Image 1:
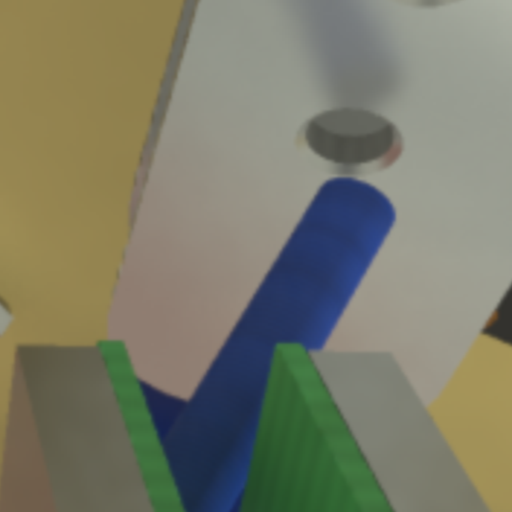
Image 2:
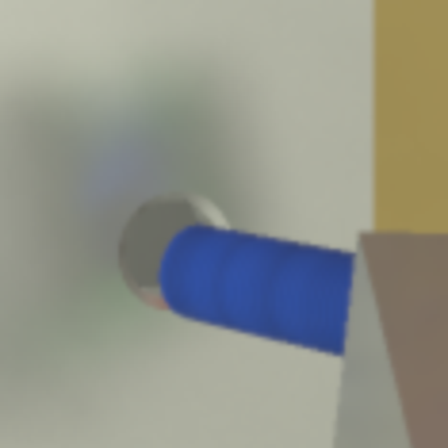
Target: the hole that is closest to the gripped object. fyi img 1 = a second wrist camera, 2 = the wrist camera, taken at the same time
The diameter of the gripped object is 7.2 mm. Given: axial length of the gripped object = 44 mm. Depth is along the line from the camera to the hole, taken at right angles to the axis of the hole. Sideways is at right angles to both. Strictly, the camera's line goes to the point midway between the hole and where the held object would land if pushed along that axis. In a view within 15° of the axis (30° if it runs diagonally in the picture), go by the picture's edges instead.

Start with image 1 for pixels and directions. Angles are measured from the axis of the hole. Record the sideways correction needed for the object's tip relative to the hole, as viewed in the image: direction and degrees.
Left, 19°
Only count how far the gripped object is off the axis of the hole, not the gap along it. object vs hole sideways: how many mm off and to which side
1.1 mm, right
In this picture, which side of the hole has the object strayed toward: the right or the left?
It has strayed toward the right.
